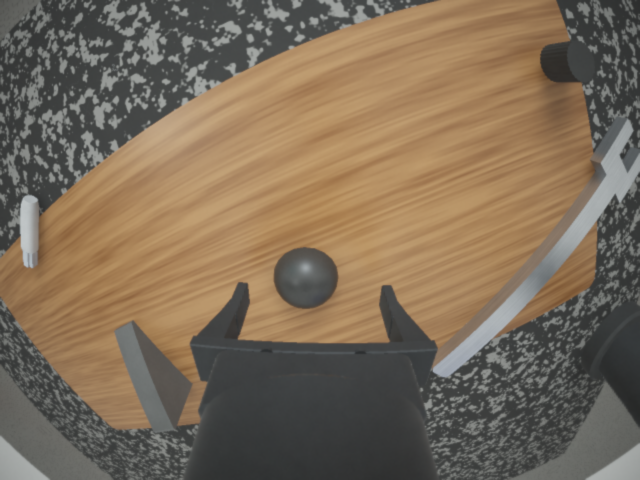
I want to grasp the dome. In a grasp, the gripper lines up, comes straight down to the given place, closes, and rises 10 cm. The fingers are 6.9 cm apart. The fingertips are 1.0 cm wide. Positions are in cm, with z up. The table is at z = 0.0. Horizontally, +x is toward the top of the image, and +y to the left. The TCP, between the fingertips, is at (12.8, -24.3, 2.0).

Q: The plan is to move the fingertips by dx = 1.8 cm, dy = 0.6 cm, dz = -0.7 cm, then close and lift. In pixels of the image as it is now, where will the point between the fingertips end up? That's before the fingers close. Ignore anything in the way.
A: (303, 258)

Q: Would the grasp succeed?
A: No.
